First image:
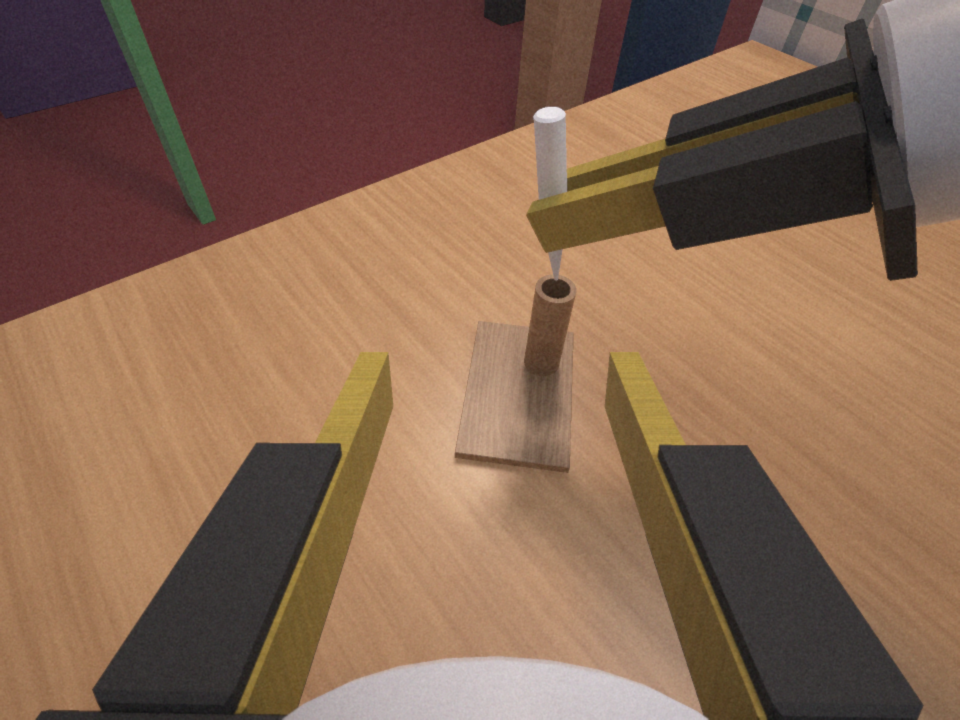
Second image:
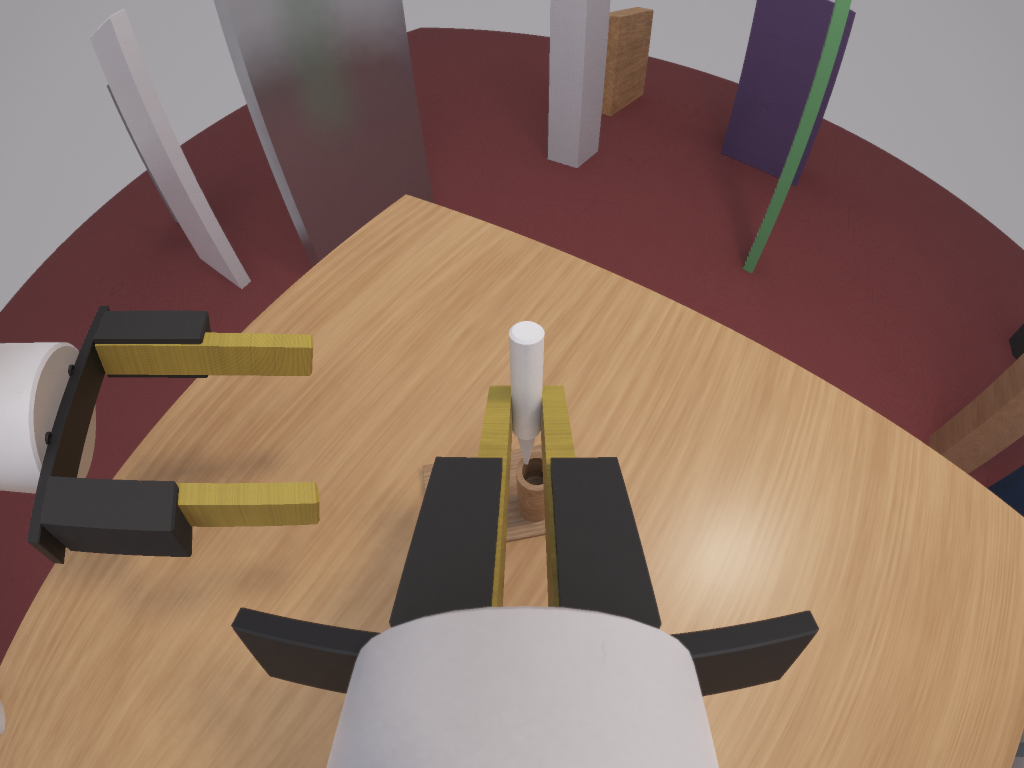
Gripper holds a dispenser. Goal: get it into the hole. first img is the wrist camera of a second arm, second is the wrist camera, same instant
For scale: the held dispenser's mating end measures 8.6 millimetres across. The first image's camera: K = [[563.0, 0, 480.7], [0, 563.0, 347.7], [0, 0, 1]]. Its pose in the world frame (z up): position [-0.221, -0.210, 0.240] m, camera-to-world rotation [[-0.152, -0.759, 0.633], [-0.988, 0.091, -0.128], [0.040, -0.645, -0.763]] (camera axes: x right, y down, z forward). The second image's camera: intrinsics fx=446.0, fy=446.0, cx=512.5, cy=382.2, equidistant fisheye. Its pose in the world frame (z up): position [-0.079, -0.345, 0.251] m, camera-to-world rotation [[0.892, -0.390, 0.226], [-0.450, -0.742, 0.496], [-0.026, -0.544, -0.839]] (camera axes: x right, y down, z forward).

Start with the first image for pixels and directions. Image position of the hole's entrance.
(556, 288)
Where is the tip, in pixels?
(556, 279)
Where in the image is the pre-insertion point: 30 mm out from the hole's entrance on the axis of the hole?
(565, 237)
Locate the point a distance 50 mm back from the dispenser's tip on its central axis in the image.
(552, 178)
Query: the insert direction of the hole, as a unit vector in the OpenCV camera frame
[-0.04, 0.64, 0.76]
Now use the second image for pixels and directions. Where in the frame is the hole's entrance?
(536, 471)
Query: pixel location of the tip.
(526, 462)
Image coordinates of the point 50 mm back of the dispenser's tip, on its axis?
(526, 385)
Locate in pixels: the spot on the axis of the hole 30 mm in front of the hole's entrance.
(538, 443)
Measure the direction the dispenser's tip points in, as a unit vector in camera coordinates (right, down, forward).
[0.02, 0.68, 0.73]
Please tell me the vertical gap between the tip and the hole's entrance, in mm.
9.9 mm
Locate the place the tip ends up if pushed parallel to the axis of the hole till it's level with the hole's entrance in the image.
(526, 471)
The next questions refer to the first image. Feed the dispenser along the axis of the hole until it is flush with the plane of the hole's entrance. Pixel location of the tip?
(553, 295)
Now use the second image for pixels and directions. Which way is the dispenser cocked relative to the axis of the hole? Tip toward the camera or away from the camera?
toward
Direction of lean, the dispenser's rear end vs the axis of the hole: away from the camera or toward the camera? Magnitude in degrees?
away, 10.2°
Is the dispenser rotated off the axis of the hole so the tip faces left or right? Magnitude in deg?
right, 0.2°
